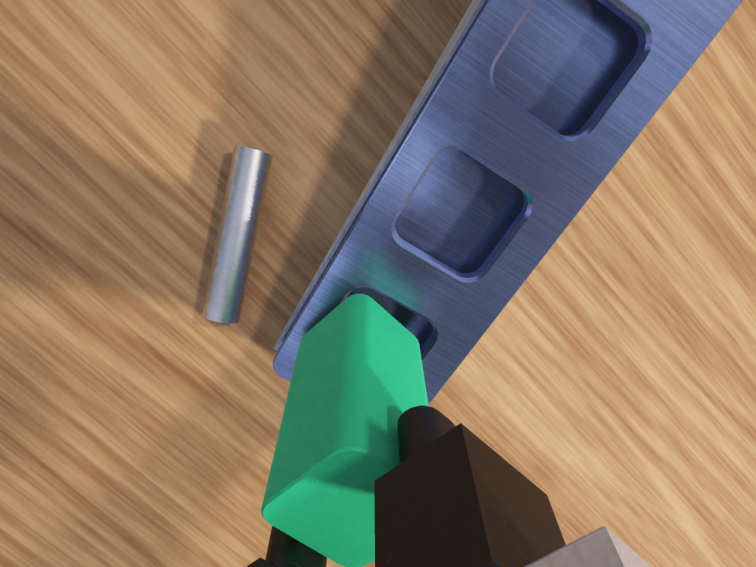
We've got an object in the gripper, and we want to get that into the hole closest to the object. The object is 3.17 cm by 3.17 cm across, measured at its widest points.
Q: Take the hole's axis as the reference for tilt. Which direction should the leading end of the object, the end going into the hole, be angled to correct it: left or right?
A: right

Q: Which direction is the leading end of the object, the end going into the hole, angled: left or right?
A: left

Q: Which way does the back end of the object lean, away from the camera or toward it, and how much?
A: Away from the camera, 7 degrees.

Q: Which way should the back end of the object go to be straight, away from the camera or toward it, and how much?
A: Toward the camera, 7 degrees.

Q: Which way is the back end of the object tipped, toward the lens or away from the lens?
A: Away from the lens

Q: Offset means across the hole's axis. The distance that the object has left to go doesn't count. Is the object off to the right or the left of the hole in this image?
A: The left

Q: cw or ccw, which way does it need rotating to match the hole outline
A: ccw
